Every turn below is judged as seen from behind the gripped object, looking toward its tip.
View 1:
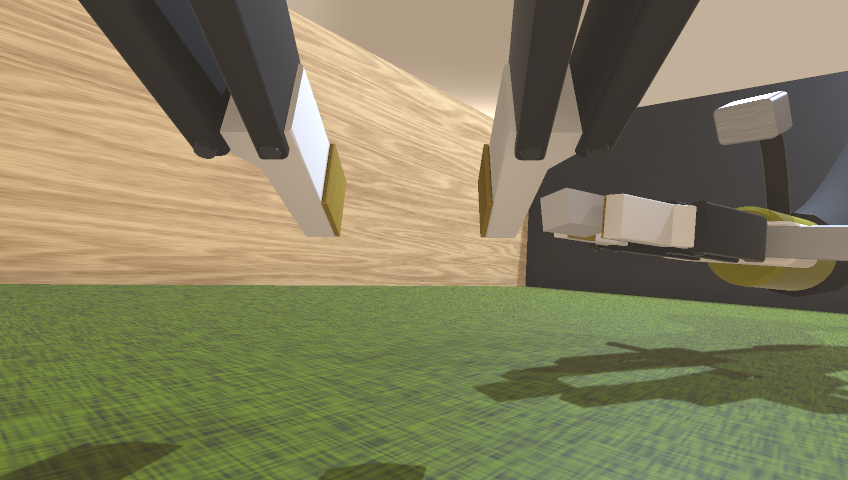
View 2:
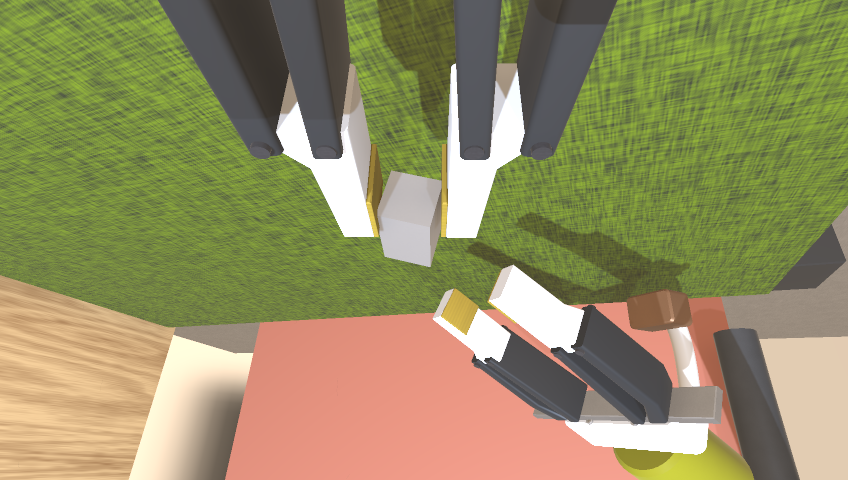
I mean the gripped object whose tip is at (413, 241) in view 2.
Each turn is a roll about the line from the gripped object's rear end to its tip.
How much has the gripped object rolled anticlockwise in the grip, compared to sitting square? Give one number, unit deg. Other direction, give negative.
-14
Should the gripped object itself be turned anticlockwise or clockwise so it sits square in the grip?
anticlockwise
